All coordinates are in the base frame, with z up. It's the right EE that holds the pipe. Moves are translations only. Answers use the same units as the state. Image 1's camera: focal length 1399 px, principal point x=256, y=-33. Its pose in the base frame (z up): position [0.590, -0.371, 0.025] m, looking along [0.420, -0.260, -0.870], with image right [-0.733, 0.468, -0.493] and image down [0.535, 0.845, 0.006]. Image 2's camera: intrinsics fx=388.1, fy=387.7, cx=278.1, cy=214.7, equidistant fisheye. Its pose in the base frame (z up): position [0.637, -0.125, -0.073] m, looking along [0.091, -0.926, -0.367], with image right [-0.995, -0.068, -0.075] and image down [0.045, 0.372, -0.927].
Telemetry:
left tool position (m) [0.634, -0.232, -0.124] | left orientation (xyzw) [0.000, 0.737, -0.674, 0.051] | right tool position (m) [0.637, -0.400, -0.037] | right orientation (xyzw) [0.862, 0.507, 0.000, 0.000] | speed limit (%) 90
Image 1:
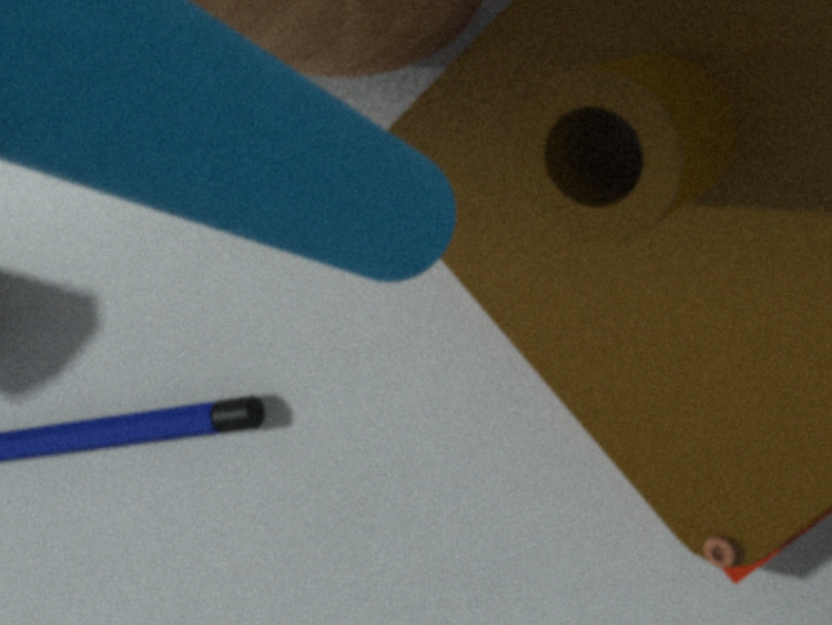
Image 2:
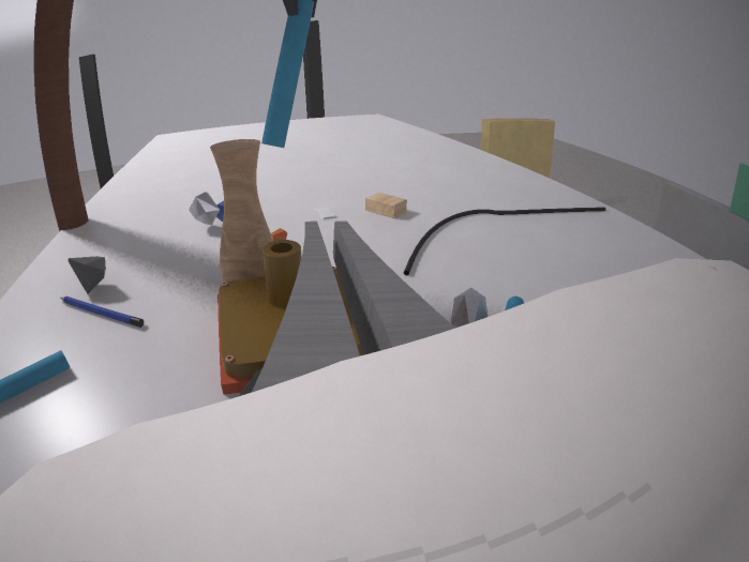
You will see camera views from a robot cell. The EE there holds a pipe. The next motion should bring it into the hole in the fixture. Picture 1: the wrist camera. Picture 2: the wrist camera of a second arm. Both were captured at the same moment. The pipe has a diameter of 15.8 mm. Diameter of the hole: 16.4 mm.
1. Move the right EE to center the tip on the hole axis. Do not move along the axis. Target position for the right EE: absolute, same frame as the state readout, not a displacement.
[0.636, -0.397, -0.037]
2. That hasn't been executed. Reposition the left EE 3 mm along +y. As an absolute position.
[0.634, -0.229, -0.124]
